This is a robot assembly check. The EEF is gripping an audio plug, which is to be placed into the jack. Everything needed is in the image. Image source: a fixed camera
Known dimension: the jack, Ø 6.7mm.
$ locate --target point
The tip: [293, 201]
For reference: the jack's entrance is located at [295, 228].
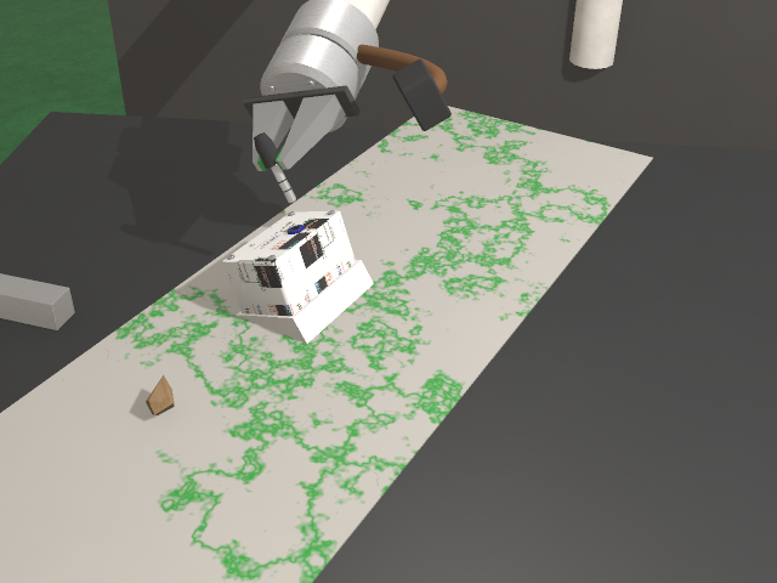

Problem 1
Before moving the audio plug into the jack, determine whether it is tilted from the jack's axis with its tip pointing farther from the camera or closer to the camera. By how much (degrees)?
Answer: 4° closer
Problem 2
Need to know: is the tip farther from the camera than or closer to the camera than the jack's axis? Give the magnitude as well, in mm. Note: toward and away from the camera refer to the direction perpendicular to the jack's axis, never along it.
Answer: Unclear from this view: probably between 2 mm farther and 14 mm farther. A closer look or another angle would help.
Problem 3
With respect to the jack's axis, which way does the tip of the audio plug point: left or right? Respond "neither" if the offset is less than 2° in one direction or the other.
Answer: right
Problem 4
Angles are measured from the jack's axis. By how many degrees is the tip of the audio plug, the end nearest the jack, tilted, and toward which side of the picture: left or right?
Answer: 9° to the right
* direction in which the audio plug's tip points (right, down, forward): [0.41, 0.84, 0.34]
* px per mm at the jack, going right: 1.4
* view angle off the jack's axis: 71°
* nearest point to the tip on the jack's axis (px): [287, 206]
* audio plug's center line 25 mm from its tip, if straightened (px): [282, 169]
